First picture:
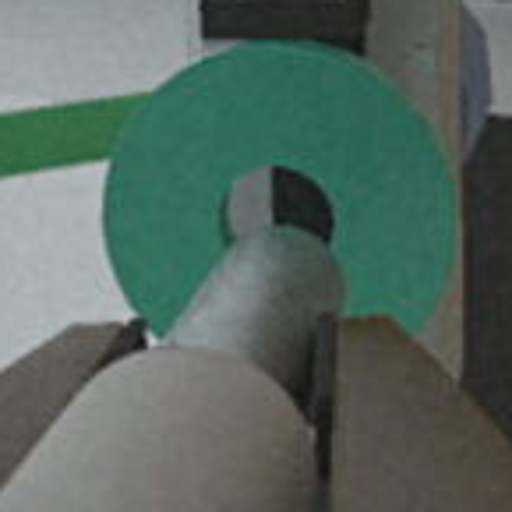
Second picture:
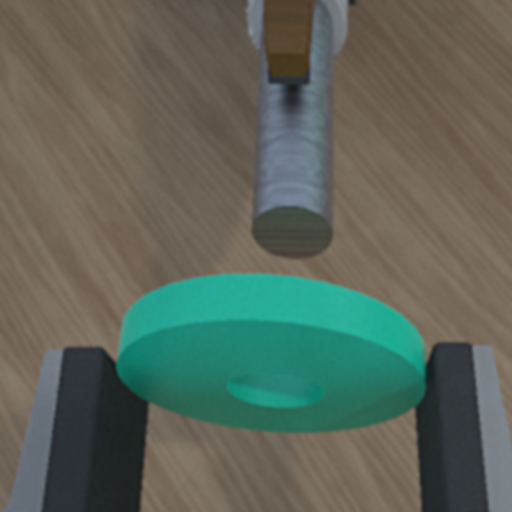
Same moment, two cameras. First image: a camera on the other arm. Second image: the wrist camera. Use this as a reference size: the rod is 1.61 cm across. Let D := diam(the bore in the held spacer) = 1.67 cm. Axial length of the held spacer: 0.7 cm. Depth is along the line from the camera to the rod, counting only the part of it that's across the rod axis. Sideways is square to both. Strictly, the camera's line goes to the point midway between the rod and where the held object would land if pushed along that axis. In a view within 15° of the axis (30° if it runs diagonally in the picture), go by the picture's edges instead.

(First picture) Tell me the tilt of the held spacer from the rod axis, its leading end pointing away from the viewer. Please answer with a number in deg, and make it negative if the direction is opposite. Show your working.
Leading end at (276, 223)
10 mm back along its center line: (287, 205)
If it were straight, that would be at (286, 207)
The difference has a component of 2.4 px toward the viewer
At about 6.54 px/mm, that's 2.4 / 6.54 = 0.4 mm
Its back end leans asin(0.4 / 10) = 2° that way, so its leading end points away from the viewer
Answer: 2
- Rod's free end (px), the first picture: (280, 289)
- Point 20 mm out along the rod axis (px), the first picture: (301, 248)
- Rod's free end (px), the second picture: (292, 234)
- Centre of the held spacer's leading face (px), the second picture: (278, 354)
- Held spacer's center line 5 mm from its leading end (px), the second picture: (277, 381)
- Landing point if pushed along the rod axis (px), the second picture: (282, 218)
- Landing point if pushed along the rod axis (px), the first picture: (242, 277)

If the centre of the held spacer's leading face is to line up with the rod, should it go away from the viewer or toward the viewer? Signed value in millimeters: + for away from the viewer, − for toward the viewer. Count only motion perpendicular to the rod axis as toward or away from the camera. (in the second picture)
4.4

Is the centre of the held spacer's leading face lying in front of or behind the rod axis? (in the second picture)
In front

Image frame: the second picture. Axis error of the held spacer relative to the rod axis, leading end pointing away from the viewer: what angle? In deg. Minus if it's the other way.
-1

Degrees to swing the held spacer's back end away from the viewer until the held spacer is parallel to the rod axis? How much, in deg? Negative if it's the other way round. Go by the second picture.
-1
